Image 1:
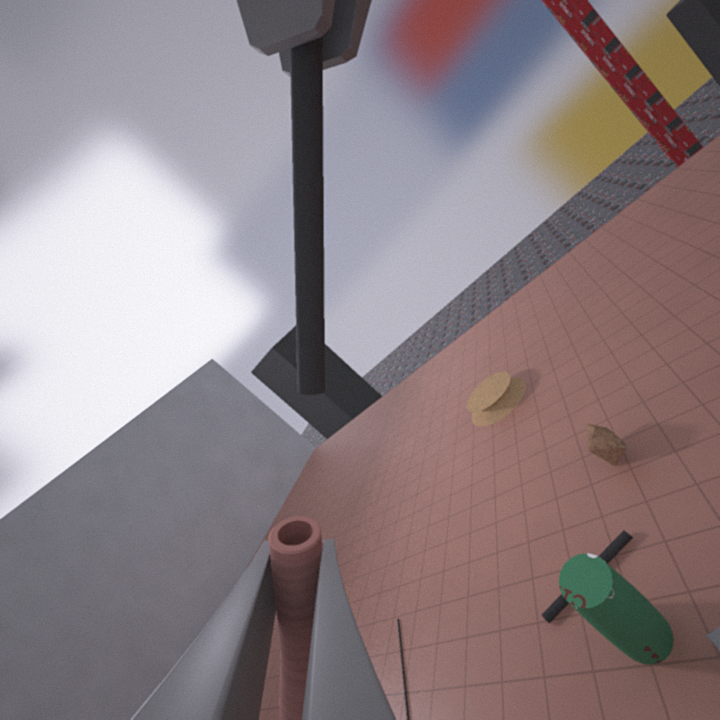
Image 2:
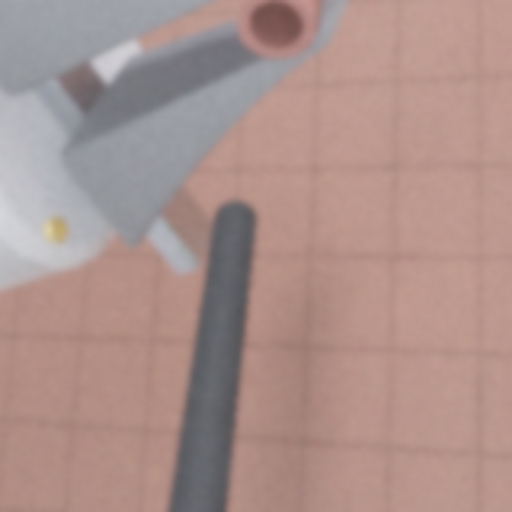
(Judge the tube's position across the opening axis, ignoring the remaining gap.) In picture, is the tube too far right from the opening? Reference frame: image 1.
Yes

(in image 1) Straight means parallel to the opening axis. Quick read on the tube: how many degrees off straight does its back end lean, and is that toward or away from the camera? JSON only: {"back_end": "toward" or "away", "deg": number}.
{"back_end": "away", "deg": 3}

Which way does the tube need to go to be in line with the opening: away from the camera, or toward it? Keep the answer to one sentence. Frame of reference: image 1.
It needs to go away from the camera.

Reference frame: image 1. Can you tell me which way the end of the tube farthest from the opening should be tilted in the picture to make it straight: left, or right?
Left
